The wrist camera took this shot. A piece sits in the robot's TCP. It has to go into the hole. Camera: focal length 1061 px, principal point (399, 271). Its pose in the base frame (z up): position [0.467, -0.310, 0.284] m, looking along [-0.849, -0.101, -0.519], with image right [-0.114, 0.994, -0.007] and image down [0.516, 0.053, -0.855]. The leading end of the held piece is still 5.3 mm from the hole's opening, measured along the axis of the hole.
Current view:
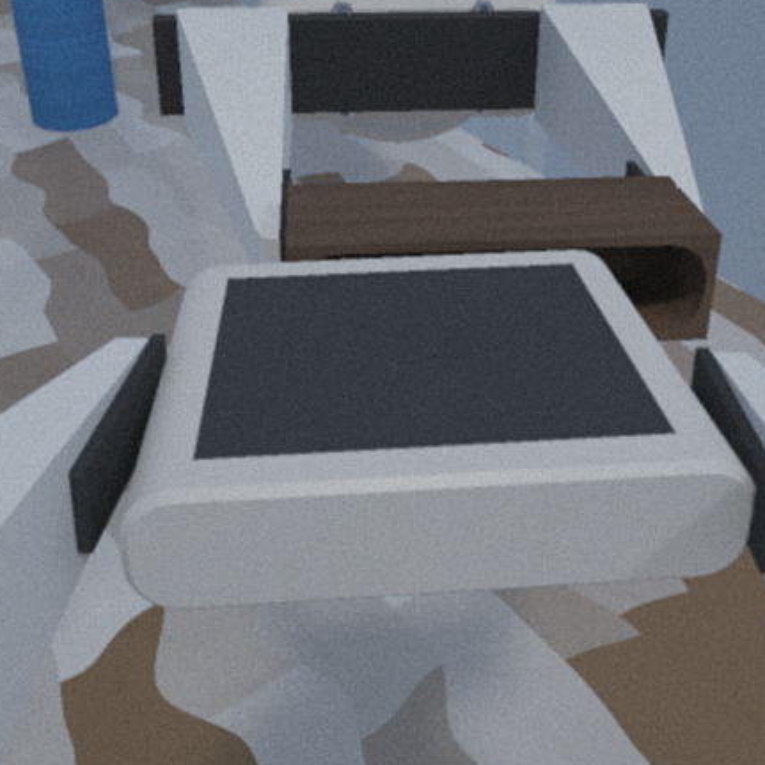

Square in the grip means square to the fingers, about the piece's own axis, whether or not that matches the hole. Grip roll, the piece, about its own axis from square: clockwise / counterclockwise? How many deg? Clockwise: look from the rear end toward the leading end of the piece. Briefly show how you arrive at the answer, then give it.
Across its leading end, its midline runs from (192, 309) to (601, 290)
Square in the fingers, that would run from (192, 304) to (600, 295)
So it's rolled about 2° counterclockwise
Answer: 2° counterclockwise
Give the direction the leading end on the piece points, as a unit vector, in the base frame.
[-0.97, -0.19, -0.16]
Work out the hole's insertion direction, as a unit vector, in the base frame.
[-0.98, -0.19, -0.10]
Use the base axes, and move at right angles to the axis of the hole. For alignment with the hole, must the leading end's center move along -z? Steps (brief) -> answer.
Move right ≈ 13.2 mm, along [-0.21, 0.95, 0.25]
Move to the far side ≈ 6.3 mm, along [0.05, 0.26, -0.96]
z: 13.2 × 0.25 + 6.3 × -0.96 = -2.7 mm
Answer: Yes
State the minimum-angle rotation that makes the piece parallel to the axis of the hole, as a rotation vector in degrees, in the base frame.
[-1, 3, 0]
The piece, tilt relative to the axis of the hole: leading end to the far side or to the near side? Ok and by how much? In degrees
3° to the far side
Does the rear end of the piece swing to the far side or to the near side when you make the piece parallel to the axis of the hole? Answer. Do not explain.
Far side
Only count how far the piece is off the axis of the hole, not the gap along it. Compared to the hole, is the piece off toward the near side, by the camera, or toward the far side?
Toward the near side, 6.3 mm.
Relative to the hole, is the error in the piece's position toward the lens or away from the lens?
Toward the lens
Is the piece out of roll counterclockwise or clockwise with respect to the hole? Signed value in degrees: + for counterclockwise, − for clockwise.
+1
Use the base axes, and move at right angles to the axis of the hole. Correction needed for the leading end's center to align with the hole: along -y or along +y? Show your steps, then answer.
Move right ≈ 13.2 mm, along [-0.21, 0.95, 0.25]
Move to the far side ≈ 6.3 mm, along [0.05, 0.26, -0.96]
y: 13.2 × 0.95 + 6.3 × 0.26 = 14.2 mm
Answer: +y
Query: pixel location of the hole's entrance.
(504, 295)
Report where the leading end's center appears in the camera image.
(399, 299)
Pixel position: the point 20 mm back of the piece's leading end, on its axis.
(413, 373)
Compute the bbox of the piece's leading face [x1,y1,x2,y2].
[191, 254, 600, 344]
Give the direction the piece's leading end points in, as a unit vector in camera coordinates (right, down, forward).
[-0.08, -0.38, 0.92]
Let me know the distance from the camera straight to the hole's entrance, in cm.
14.2 cm
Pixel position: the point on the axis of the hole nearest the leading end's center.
(511, 313)
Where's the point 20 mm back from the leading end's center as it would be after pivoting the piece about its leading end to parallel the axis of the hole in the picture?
(414, 381)
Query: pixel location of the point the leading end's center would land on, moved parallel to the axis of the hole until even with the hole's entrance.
(396, 281)
